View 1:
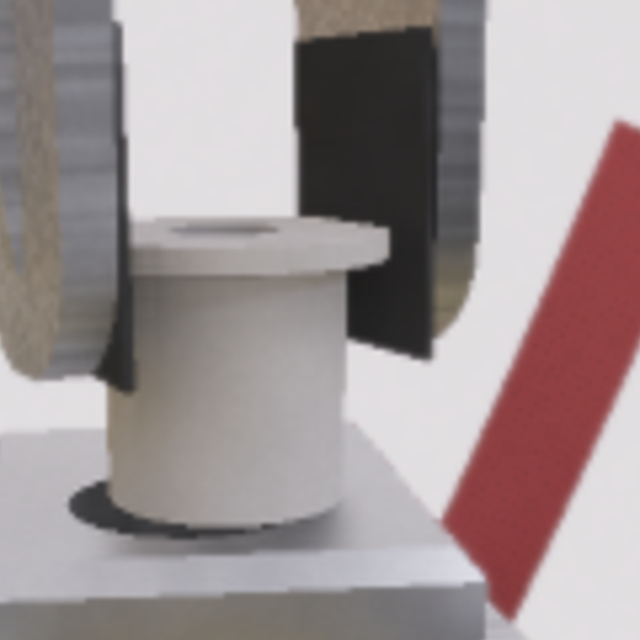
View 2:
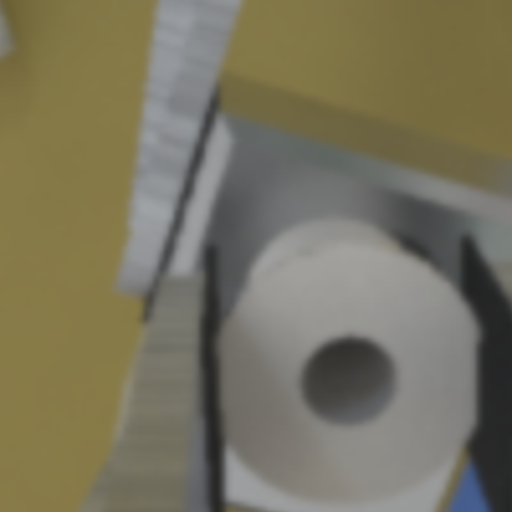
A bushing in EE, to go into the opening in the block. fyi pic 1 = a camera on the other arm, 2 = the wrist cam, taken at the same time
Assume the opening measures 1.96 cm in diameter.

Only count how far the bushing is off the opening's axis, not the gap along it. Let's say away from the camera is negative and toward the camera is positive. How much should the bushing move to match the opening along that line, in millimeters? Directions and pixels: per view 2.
-1.8 mm
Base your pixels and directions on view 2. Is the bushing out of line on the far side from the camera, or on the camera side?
On the camera side, 1.8 mm.
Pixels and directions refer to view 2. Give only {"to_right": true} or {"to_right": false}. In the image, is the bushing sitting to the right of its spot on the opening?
{"to_right": false}
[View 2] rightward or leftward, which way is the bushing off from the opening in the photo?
leftward
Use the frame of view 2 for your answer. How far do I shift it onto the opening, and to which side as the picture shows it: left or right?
2.8 mm to the right
